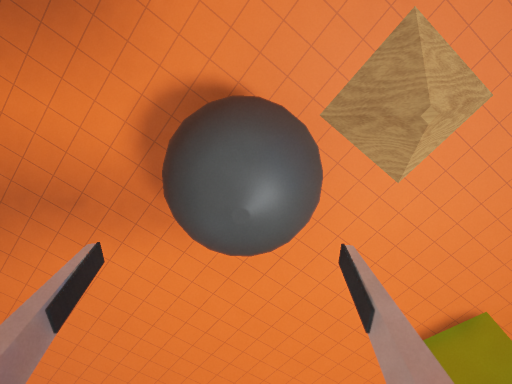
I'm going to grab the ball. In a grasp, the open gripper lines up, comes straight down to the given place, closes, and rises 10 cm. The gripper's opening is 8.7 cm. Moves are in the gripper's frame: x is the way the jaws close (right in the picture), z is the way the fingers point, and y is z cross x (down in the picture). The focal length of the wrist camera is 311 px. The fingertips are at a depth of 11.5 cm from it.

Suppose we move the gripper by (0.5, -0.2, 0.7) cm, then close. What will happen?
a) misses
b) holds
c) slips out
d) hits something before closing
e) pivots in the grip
c
